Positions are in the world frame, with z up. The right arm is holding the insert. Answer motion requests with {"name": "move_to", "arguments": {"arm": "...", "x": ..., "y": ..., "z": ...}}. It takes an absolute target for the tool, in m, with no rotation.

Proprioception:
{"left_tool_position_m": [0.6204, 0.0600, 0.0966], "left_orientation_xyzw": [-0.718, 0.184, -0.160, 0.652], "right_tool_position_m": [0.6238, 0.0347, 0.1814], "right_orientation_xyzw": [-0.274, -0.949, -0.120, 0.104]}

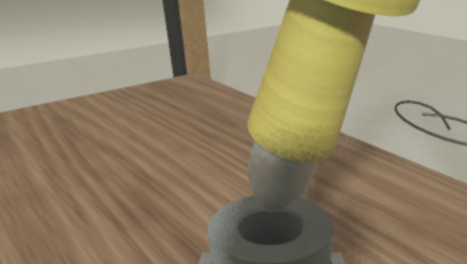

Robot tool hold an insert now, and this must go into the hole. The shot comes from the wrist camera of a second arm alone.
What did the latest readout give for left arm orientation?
[-0.718, 0.184, -0.160, 0.652]
